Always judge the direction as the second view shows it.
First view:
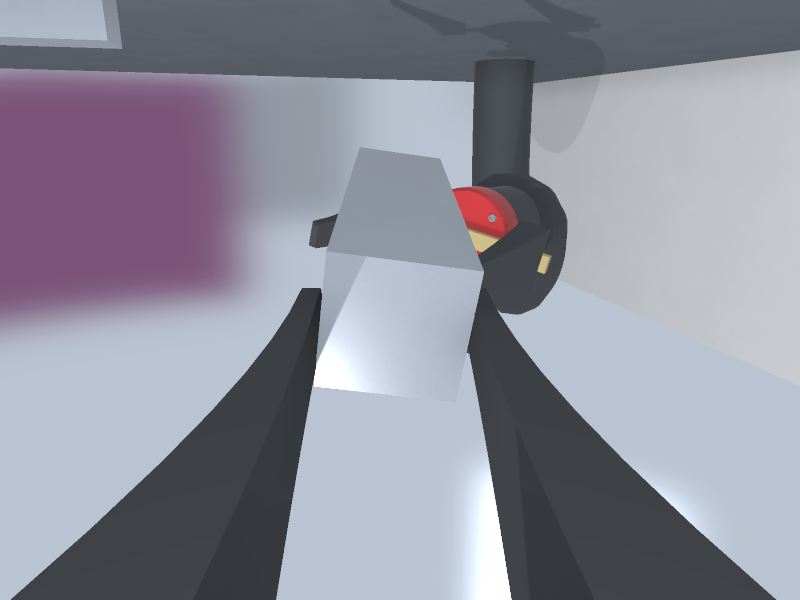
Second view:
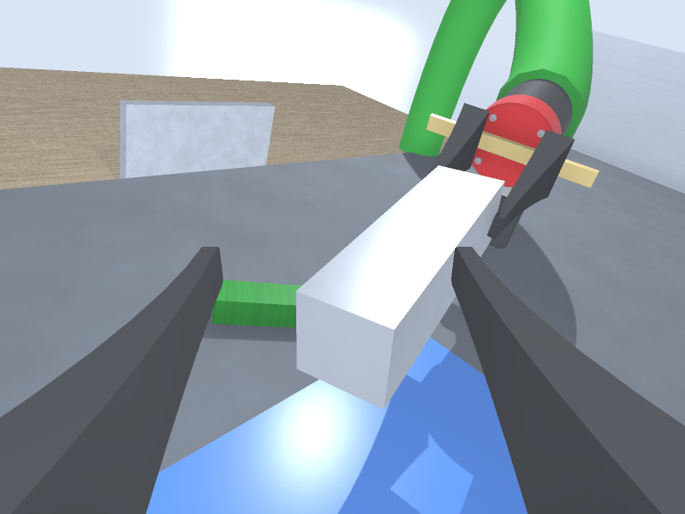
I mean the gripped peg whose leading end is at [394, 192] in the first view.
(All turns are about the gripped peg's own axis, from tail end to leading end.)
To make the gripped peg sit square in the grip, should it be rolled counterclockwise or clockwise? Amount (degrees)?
clockwise, 8 deg
